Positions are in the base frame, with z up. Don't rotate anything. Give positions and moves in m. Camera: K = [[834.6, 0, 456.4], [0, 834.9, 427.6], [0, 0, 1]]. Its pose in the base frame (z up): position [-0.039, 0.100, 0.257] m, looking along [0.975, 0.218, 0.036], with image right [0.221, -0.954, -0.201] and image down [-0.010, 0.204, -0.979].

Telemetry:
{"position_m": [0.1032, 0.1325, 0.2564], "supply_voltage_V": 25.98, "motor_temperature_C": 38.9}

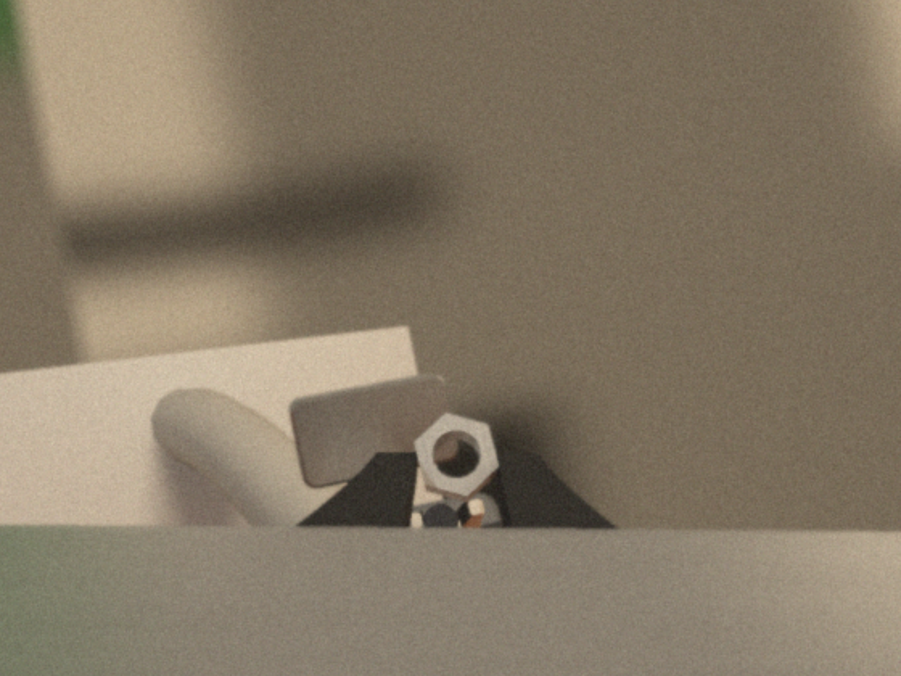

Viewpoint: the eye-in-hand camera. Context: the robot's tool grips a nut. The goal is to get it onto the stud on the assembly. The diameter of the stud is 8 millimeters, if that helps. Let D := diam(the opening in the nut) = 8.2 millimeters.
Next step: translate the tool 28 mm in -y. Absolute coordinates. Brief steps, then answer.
Now at [0.1032, 0.1325, 0.2564]
Move by [0.0000, -0.0280, 0.0000]
x: 0.1032 + 0.0000 = 0.1032
y: 0.1325 - 0.0280 = 0.1045
z: 0.2564 + 0.0000 = 0.2564
So: [0.1032, 0.1045, 0.2564]
